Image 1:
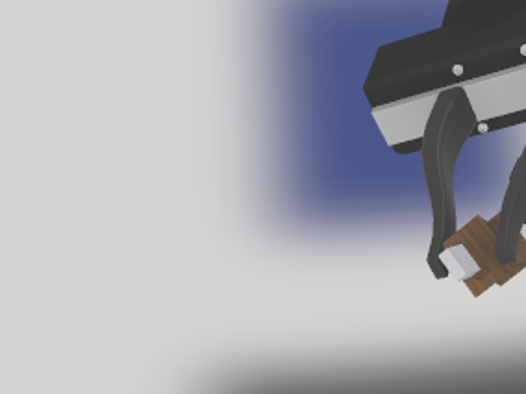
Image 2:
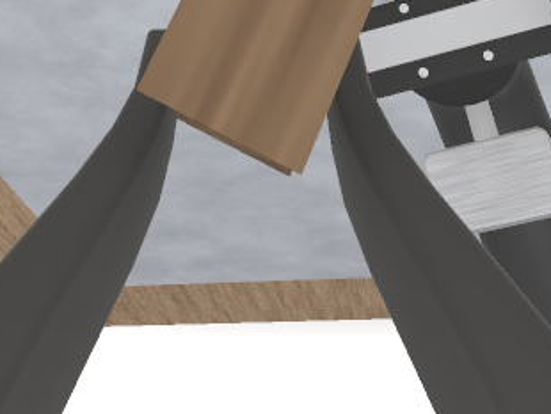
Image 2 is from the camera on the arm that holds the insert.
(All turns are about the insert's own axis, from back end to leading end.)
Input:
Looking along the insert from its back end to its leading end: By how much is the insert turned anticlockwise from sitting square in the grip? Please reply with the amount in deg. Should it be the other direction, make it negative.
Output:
-25
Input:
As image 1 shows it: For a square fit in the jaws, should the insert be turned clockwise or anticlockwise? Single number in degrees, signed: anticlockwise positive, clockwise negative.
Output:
-25
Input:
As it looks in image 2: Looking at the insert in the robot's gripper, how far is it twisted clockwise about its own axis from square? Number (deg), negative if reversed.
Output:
25
